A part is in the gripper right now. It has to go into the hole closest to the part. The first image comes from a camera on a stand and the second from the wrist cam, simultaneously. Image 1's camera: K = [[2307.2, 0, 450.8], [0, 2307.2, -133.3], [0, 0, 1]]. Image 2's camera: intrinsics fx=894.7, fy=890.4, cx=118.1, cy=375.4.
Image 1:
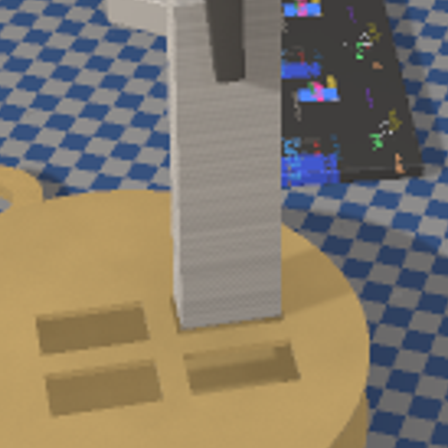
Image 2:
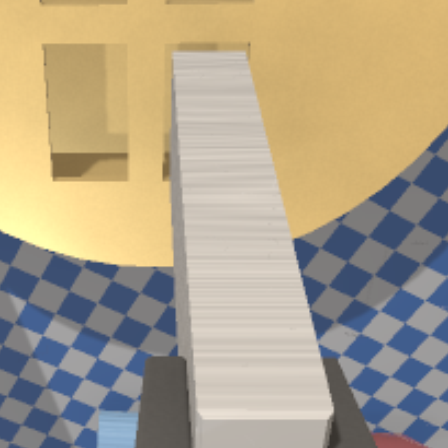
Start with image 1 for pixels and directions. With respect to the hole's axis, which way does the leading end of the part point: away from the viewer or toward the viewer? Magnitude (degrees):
0°
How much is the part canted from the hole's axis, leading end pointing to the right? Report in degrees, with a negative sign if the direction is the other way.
0
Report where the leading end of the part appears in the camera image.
(227, 307)
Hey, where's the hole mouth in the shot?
(226, 308)
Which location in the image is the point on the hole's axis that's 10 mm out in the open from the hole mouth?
(226, 282)
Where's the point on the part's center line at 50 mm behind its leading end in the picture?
(225, 171)
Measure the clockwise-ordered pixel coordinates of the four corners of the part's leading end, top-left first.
(177, 299), (268, 286), (277, 316), (184, 329)
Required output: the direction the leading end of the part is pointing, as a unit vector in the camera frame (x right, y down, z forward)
[-0.04, 0.86, 0.50]
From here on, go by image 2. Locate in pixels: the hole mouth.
(204, 115)
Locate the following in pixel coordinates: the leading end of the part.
(205, 116)
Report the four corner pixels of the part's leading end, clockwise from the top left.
(175, 53), (241, 53), (232, 174), (172, 174)
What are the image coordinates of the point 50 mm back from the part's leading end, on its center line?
(220, 233)
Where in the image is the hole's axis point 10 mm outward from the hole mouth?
(206, 135)
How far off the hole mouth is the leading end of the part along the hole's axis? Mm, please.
0.2 mm
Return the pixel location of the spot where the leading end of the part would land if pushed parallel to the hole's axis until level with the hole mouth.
(205, 116)
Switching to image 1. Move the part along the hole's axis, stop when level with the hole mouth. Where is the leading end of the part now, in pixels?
(227, 308)
